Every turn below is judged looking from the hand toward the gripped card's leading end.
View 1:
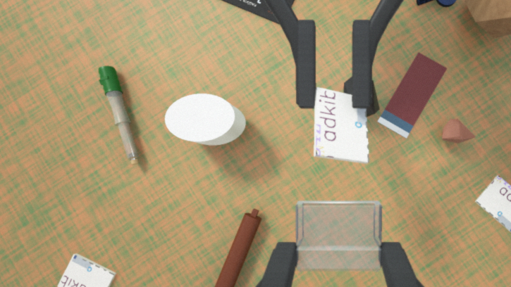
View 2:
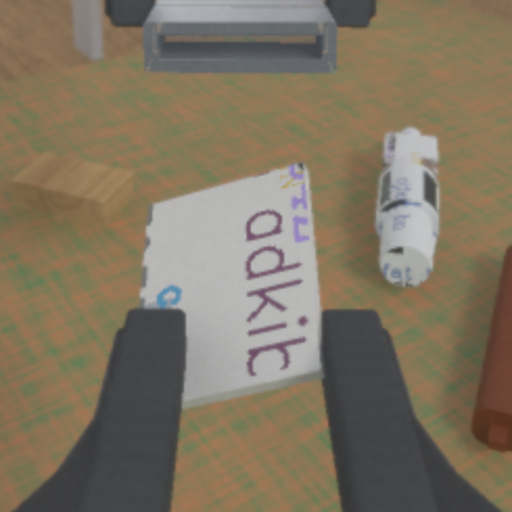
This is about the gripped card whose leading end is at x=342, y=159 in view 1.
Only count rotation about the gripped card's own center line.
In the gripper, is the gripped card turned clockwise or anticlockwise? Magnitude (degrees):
22.4 degrees anticlockwise

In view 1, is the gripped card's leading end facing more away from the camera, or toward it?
toward
